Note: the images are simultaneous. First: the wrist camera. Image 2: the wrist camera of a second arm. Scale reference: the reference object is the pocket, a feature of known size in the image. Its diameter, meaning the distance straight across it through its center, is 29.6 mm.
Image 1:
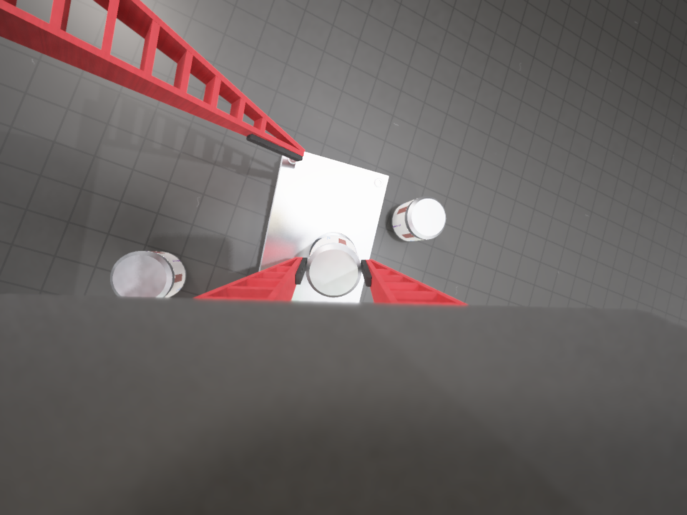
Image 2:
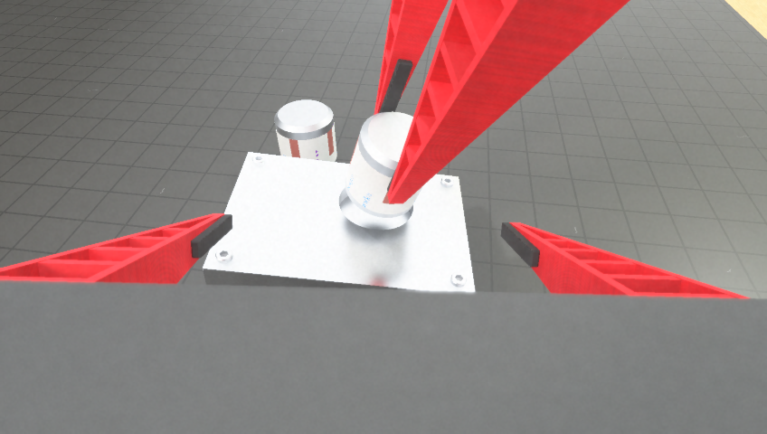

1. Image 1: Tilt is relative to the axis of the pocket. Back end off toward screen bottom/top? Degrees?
Toward screen bottom, 6°

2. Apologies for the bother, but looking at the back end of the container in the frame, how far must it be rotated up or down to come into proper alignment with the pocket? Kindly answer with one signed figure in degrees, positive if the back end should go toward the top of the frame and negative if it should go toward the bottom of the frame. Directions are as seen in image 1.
+6°

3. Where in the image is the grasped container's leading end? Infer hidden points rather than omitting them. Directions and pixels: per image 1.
(334, 257)

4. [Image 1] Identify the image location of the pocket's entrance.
(333, 256)

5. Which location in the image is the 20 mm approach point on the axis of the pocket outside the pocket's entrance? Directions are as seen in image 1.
(340, 260)

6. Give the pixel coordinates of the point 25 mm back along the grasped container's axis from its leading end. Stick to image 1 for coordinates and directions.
(333, 270)

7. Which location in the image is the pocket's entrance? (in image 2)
(376, 202)

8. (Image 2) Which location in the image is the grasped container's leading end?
(379, 191)

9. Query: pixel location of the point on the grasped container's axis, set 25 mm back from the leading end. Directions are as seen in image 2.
(398, 146)

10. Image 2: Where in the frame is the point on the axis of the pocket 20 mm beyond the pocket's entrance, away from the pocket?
(382, 162)

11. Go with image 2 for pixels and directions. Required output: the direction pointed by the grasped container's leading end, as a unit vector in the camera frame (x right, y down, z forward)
[-0.27, 0.57, 0.78]

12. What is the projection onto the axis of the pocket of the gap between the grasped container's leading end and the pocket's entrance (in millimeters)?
6.8 mm

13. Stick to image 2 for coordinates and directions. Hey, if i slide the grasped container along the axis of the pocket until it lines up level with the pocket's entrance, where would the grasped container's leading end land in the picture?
(377, 204)

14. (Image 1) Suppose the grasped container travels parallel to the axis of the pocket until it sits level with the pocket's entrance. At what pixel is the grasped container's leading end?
(332, 256)

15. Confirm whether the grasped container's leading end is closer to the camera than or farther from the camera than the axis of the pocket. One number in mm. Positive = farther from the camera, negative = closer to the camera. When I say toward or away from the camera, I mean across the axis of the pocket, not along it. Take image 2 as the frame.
-0.7
